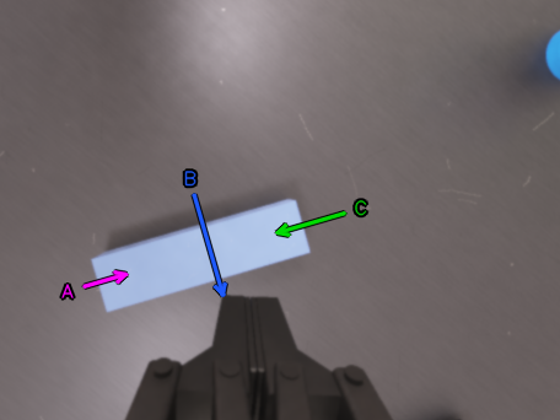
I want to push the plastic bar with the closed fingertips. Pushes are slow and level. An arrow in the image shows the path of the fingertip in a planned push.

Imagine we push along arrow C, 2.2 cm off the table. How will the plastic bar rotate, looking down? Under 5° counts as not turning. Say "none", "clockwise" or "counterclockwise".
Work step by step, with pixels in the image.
The push goes from [344, 213] to [277, 232].
In the image, it goes mostly left.
The center of mass is at [203, 252].
The push's line passes through the center of mass.
Pushing left, through the center of mass, slides it with almost no turn.
Answer: none
